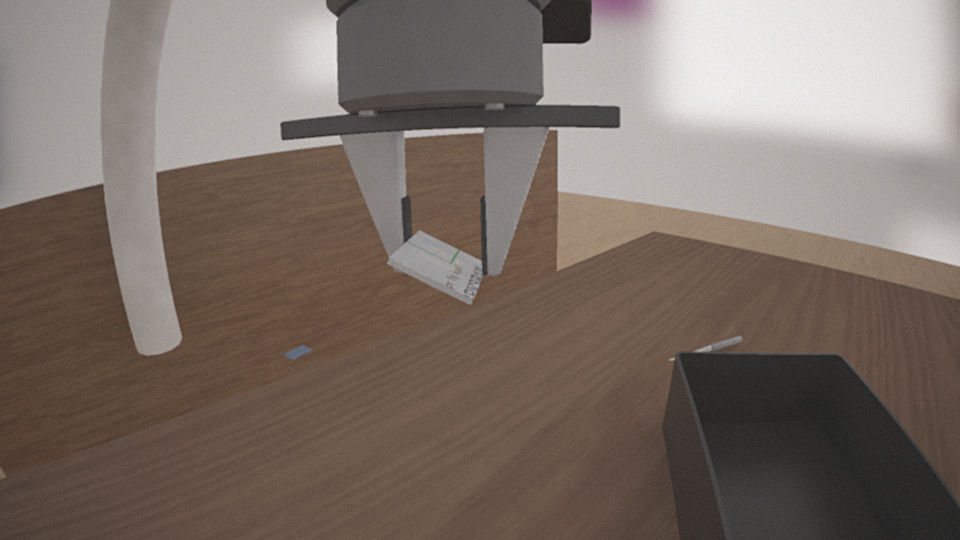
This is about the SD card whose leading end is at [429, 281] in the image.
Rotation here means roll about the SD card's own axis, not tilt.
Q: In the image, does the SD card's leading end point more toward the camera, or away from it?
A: Toward
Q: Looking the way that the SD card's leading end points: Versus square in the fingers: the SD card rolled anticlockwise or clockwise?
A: Anticlockwise
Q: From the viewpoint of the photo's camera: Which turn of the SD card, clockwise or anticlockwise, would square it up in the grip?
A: Anticlockwise
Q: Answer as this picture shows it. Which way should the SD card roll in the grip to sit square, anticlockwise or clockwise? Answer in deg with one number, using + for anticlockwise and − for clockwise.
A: +26.8
